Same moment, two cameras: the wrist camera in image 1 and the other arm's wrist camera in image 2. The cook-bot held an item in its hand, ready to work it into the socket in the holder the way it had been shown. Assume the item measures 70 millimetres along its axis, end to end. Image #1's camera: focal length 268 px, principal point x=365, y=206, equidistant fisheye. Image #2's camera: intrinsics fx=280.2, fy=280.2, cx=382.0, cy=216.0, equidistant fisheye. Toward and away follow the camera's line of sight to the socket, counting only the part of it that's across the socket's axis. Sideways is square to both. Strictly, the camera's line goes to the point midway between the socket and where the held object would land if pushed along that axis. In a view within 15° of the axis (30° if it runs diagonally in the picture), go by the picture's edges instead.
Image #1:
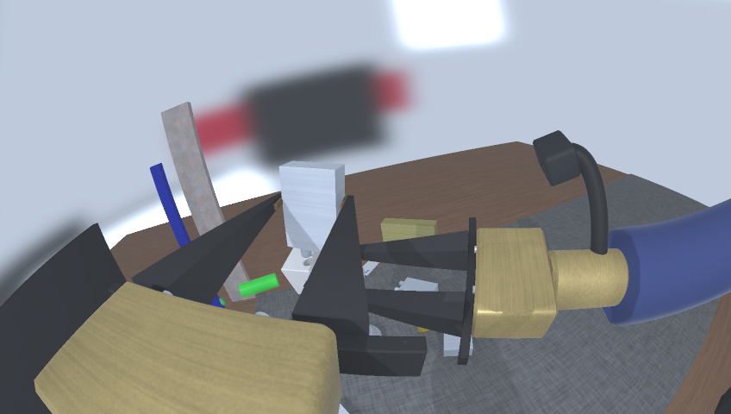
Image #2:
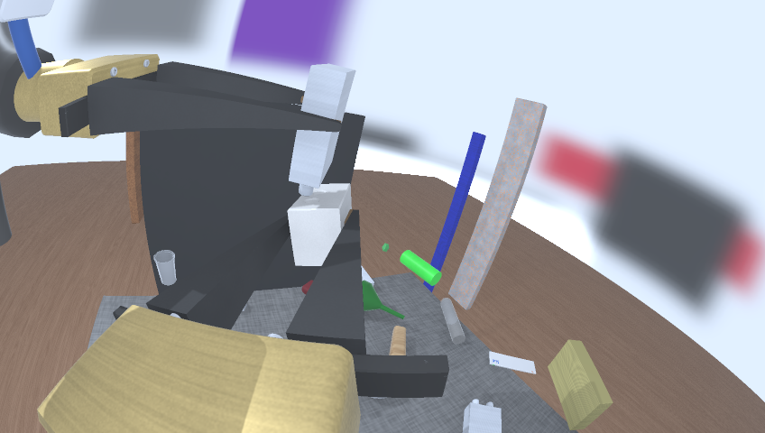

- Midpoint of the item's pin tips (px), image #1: x=317, y=257
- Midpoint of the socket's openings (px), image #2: x=315, y=196

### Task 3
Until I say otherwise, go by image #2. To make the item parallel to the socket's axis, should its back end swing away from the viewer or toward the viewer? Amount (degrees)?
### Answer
Away, 16 degrees

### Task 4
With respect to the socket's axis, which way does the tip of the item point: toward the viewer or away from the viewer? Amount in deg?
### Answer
Away, 16 degrees
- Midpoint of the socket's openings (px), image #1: x=318, y=261
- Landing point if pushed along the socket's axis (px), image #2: x=310, y=197

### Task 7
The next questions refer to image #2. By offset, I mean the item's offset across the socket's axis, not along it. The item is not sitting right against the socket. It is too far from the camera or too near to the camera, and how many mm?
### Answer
Too near to the camera, by 3 mm.

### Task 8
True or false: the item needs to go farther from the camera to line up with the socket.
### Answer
True
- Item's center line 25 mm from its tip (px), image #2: x=317, y=147
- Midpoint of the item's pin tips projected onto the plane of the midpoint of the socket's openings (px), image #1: x=321, y=264
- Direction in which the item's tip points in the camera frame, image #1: [-0.01, 0.93, 0.38]

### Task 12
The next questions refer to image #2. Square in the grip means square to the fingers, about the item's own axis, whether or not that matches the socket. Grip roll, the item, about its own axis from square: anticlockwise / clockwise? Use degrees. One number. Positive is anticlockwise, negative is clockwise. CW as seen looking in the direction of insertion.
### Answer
-12
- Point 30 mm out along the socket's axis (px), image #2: x=312, y=147
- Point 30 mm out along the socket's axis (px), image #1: x=303, y=233
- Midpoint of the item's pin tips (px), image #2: x=309, y=185

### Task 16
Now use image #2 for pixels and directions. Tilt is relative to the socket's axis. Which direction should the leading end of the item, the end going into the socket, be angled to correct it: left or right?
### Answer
right

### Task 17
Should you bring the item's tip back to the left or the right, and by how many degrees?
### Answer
The right, 14°
